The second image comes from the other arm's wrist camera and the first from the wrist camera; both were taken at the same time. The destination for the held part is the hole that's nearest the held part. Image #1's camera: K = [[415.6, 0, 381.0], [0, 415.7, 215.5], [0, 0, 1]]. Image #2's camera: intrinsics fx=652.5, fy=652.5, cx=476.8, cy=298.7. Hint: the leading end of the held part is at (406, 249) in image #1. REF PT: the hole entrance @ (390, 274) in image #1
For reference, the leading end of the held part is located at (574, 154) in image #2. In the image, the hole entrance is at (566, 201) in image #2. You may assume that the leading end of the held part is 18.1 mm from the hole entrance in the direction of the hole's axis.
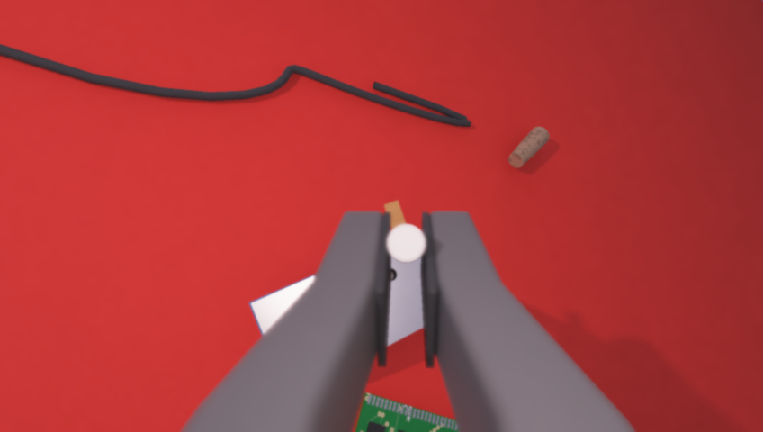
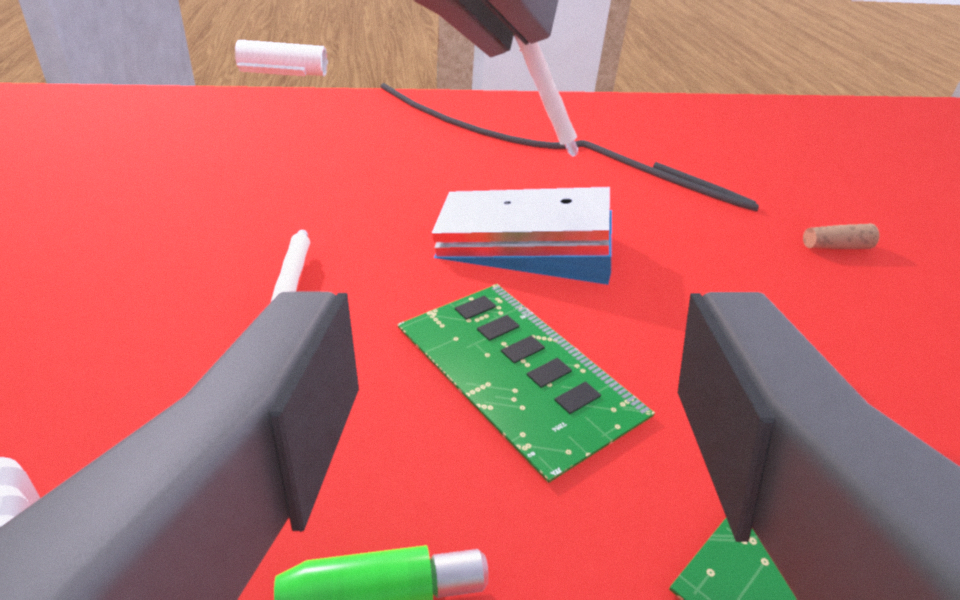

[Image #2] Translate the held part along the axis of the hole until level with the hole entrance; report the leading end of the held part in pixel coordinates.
(576, 193)

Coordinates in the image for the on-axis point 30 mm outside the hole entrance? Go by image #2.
(563, 134)

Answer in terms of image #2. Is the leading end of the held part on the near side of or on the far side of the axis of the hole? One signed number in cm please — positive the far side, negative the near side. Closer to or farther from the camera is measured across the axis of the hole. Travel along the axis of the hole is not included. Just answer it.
0.6

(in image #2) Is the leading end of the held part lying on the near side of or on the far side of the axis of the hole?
far side

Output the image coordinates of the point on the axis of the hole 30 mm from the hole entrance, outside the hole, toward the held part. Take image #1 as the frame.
(415, 267)

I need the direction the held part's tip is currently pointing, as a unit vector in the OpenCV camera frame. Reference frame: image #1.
[0.06, 0.10, 0.99]

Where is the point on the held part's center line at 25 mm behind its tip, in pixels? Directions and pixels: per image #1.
(406, 248)

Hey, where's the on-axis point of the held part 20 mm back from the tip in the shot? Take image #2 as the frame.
(556, 111)

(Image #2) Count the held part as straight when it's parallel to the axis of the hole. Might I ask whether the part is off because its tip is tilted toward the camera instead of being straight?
Yes

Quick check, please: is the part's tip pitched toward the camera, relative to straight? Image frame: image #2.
Yes

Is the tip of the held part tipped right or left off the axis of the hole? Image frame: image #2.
right

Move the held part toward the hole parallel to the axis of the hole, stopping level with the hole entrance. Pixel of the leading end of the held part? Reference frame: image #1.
(392, 255)

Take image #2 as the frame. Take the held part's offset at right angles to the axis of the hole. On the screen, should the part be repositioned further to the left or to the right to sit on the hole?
It should be repositioned further to the left.
